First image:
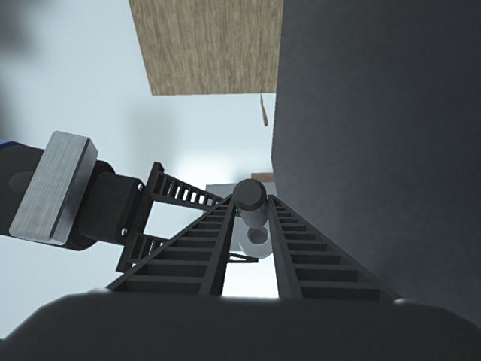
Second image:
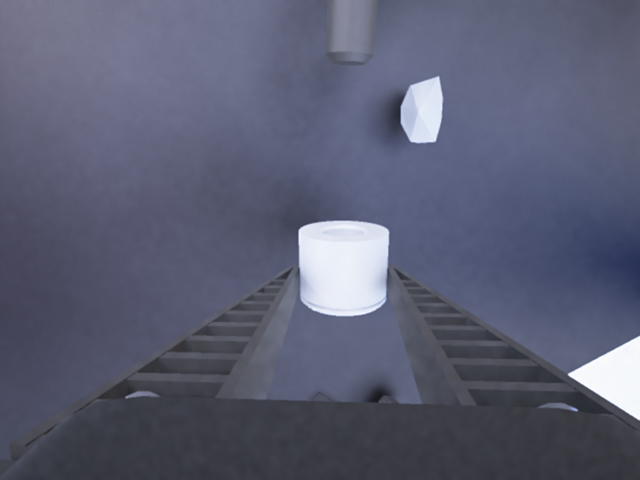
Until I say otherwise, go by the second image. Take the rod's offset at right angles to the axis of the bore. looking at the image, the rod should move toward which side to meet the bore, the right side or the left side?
the left side
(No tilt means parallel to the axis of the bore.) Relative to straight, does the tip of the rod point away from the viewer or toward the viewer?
away
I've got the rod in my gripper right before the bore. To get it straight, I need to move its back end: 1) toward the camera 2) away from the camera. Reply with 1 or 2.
2
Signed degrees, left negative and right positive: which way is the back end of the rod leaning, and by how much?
+3°
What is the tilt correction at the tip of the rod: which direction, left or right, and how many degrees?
Right, 3°
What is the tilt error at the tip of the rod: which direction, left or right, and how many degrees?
Left, 3°
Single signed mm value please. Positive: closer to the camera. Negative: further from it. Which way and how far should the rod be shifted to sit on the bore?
-2.9
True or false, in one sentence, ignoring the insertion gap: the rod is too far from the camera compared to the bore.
False, it is not too far from the camera.
